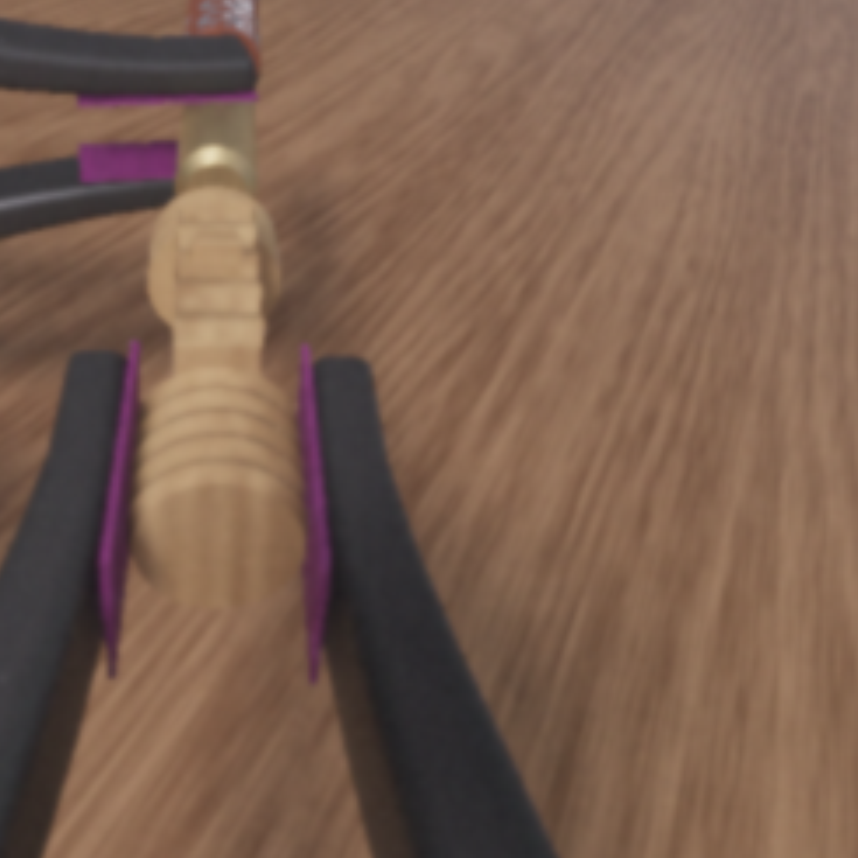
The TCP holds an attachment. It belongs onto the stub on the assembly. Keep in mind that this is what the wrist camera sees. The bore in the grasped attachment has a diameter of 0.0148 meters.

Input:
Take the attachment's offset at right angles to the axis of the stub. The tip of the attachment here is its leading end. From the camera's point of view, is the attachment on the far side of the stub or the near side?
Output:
The near side
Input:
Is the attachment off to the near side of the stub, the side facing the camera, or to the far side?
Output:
near
